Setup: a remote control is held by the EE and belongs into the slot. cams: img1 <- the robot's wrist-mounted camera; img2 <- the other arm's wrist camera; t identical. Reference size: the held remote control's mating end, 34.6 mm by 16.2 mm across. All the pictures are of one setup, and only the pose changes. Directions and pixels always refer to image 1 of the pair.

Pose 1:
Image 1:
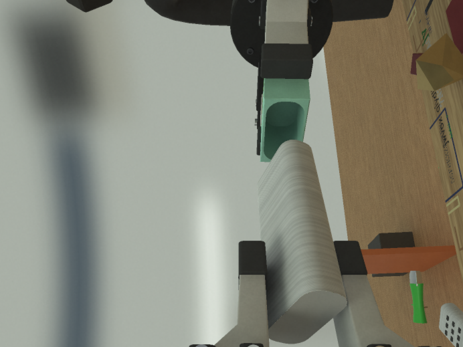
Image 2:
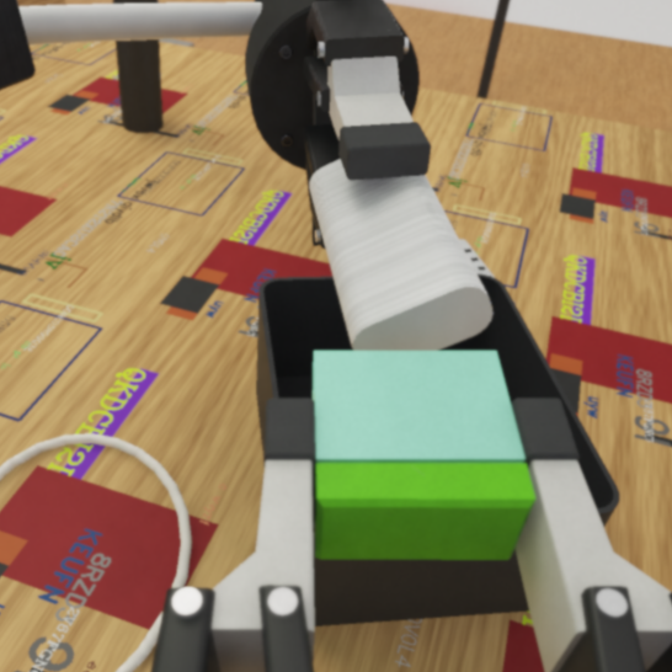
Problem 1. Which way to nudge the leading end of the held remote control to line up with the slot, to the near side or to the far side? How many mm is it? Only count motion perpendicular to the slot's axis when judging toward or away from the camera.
7 mm to the near side
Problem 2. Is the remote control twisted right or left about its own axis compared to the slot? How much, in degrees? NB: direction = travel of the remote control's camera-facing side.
24 degrees right
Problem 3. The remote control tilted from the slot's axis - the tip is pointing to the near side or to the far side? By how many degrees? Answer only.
6 degrees to the far side
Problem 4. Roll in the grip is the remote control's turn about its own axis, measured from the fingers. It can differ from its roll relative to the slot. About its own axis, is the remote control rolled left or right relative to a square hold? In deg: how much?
24 degrees right
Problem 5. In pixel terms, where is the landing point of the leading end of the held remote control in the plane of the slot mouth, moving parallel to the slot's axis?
(283, 144)

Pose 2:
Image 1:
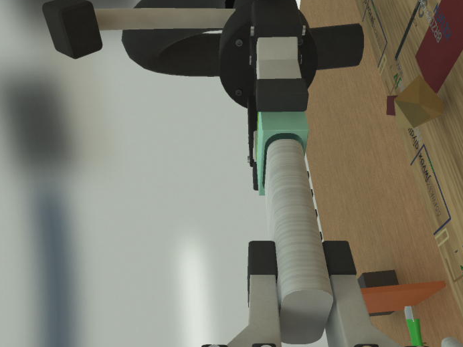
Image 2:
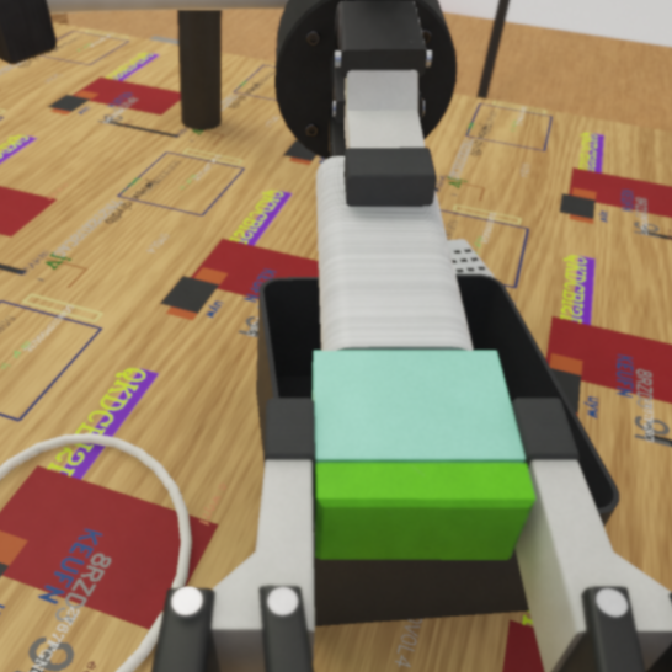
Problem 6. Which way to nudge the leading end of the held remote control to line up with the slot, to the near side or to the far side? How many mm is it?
0 mm
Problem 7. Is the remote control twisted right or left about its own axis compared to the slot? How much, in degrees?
0 degrees
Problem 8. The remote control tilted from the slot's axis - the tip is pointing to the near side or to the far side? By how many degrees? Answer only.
0 degrees
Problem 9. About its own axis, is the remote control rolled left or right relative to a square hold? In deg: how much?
0 degrees
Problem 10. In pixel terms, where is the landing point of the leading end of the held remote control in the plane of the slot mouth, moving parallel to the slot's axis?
(282, 165)
